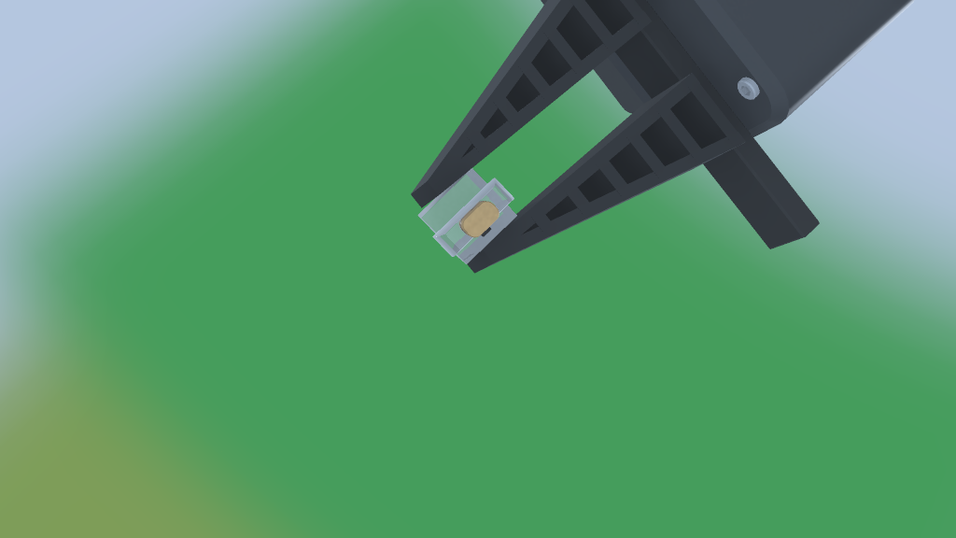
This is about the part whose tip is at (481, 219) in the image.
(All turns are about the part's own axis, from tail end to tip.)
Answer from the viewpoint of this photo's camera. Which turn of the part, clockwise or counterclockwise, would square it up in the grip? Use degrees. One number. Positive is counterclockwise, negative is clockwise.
-4.9
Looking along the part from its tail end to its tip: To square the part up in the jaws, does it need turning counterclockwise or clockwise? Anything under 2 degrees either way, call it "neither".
counterclockwise
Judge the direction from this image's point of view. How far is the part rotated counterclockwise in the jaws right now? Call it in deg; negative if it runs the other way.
+4.9
